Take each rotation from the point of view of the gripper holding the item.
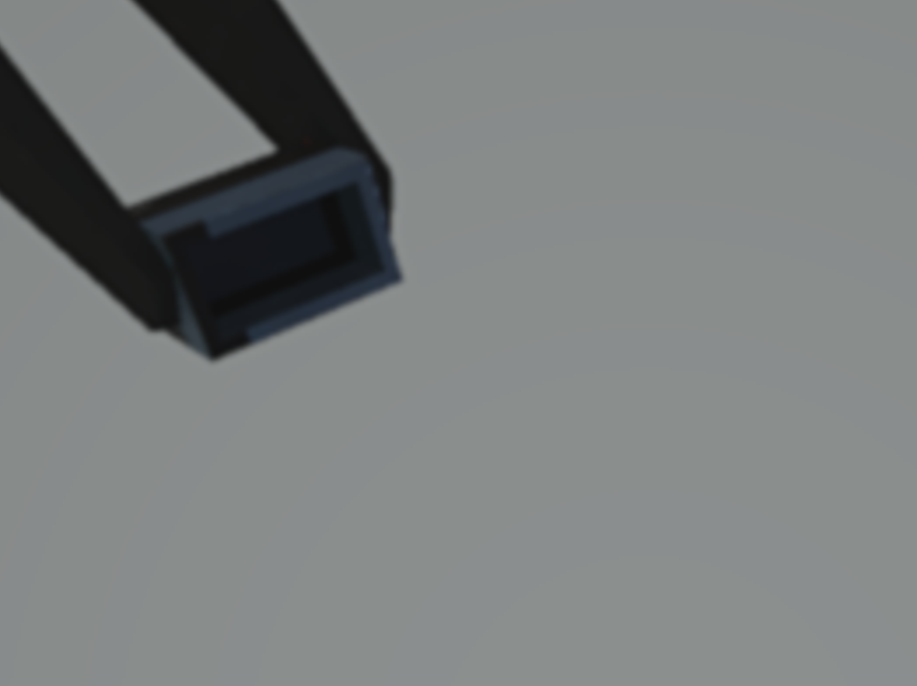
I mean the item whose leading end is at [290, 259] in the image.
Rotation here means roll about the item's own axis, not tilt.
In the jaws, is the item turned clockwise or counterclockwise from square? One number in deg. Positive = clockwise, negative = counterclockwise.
1
